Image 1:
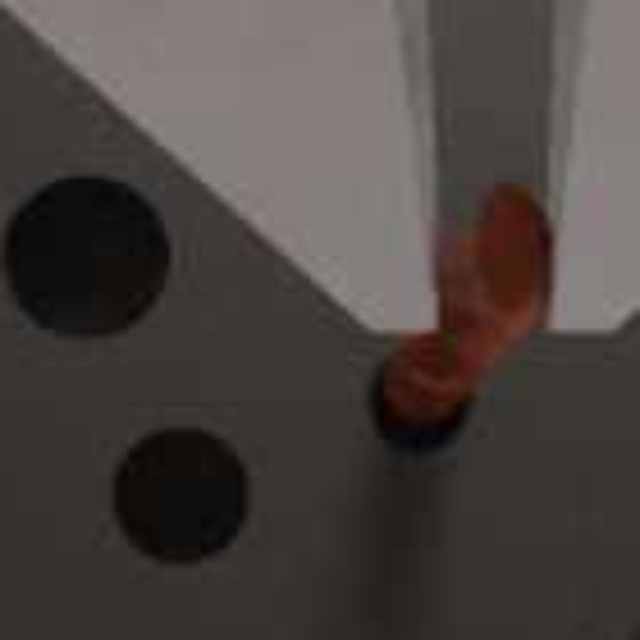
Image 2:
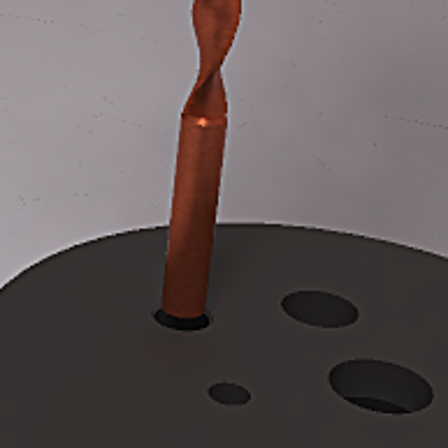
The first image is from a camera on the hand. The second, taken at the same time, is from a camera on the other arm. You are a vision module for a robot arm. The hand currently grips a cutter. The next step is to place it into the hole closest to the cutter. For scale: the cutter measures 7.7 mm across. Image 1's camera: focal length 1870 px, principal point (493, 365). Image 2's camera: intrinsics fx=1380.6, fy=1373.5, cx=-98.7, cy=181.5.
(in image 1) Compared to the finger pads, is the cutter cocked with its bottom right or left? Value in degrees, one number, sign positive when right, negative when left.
-5
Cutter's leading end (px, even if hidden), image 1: (421, 384)
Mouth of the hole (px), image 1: (420, 400)
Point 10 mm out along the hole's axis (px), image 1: (426, 392)
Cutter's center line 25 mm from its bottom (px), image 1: (437, 358)
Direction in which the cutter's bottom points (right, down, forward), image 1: [-0.10, 0.10, 0.99]
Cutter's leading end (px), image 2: (182, 310)
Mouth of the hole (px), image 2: (182, 315)
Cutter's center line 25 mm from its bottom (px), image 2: (196, 183)
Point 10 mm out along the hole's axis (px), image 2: (187, 266)
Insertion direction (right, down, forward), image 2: [-0.01, 0.91, 0.41]
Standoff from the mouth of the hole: 1.8 mm
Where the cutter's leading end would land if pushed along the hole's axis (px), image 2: (181, 319)
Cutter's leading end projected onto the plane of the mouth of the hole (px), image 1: (420, 385)
